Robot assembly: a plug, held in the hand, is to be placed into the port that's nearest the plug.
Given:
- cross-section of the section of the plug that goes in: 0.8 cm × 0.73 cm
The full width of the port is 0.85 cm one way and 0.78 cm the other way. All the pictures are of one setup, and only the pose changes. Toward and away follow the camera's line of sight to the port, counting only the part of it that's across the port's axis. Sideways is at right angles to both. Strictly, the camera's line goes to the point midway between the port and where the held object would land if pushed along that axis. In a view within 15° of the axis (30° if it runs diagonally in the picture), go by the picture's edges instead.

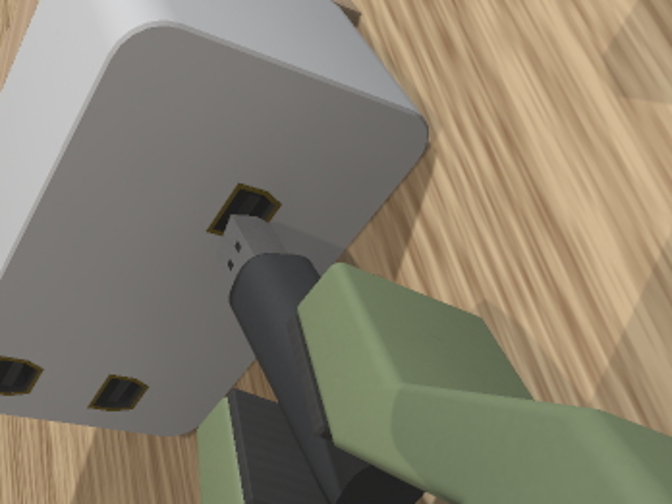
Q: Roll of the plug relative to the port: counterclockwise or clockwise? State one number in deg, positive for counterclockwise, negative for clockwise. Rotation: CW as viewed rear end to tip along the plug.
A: 11

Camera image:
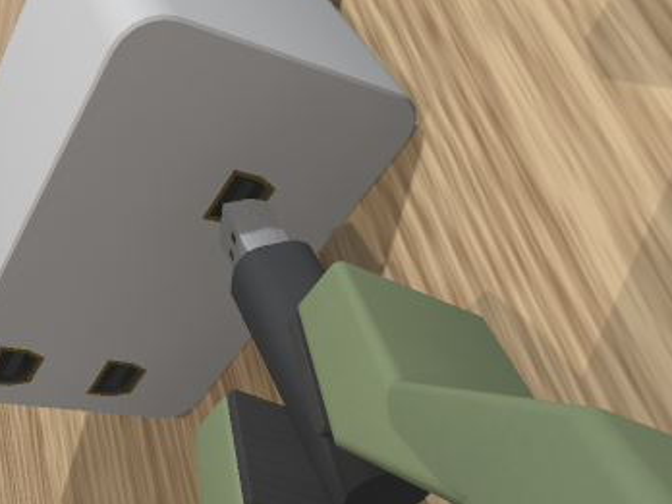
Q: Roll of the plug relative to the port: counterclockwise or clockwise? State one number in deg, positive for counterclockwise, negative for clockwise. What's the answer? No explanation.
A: 28

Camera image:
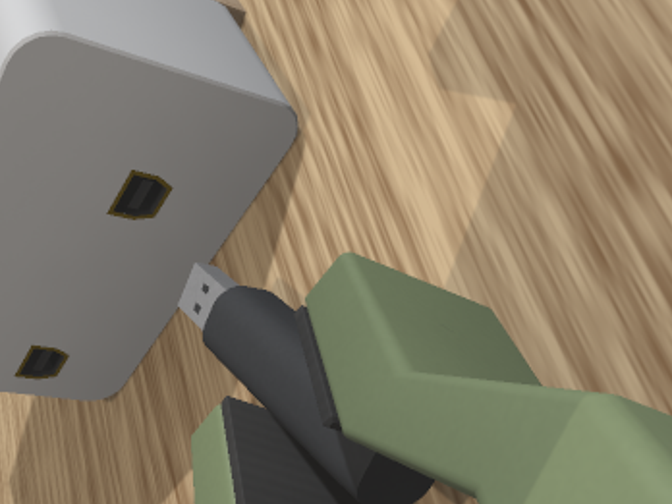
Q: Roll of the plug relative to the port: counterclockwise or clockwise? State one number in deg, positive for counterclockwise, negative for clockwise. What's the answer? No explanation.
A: 0

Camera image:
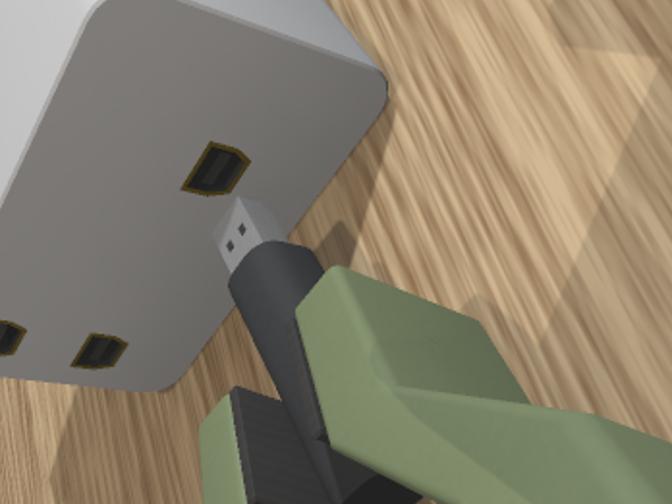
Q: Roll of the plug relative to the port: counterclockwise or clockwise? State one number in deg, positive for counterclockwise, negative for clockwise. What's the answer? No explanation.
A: 0

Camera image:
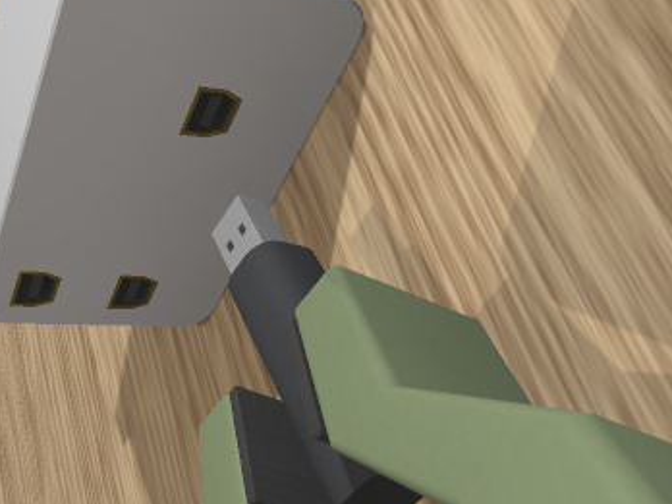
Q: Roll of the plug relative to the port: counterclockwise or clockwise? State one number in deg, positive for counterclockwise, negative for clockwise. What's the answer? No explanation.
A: -9

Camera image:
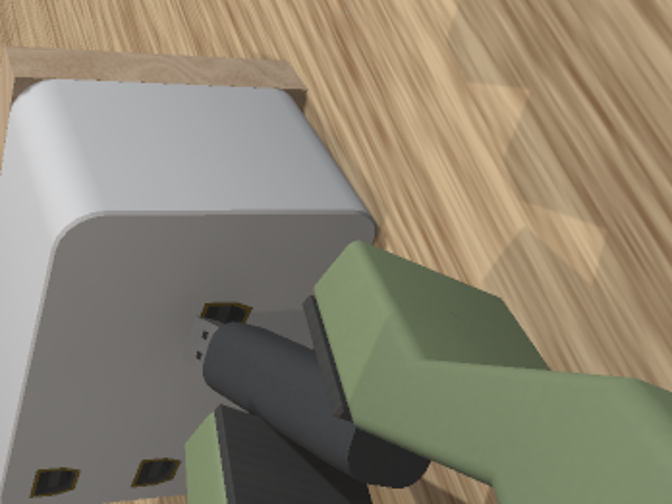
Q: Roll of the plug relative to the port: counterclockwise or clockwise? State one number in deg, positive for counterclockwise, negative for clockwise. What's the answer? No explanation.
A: -14
